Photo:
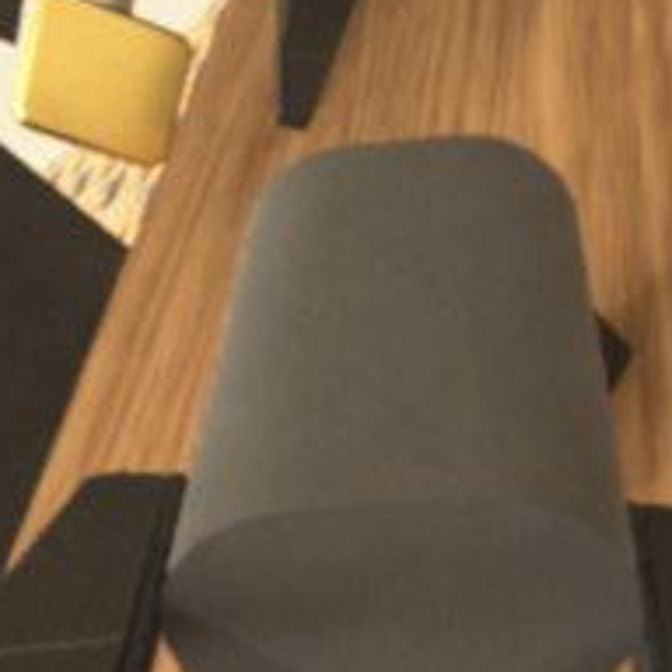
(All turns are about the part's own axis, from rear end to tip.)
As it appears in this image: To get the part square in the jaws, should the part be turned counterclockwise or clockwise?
Clockwise
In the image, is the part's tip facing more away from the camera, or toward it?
Away
